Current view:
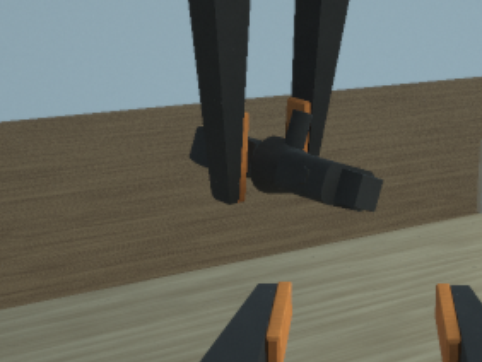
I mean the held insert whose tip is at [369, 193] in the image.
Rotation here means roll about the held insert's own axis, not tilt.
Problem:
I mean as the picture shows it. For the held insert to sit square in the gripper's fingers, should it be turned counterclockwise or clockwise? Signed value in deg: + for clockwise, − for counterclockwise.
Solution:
-19.3

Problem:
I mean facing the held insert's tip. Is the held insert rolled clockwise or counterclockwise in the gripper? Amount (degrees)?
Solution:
Clockwise, 19.3°

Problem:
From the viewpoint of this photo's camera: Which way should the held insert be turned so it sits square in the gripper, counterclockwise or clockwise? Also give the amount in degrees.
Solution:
Counterclockwise, 19.3°

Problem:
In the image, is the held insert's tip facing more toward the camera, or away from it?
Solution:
Toward
